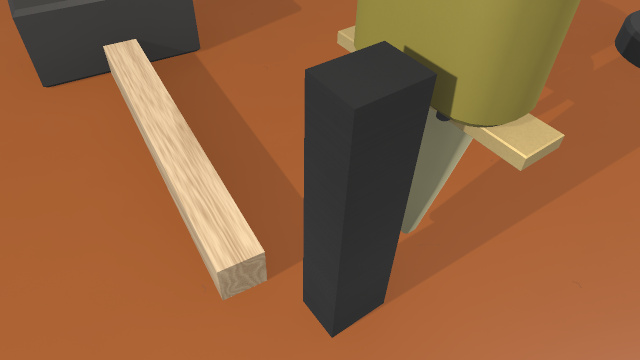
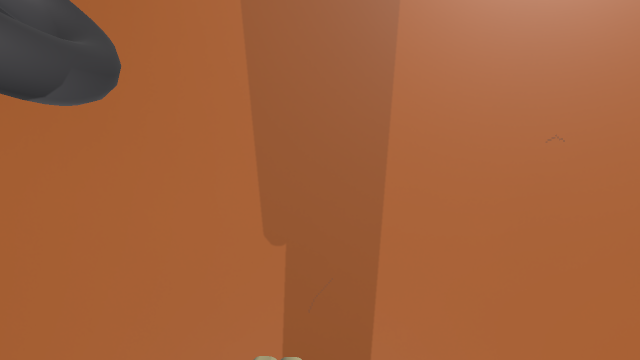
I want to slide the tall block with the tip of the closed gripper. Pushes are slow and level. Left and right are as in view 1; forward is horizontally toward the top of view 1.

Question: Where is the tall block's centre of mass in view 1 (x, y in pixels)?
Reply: [353, 214]
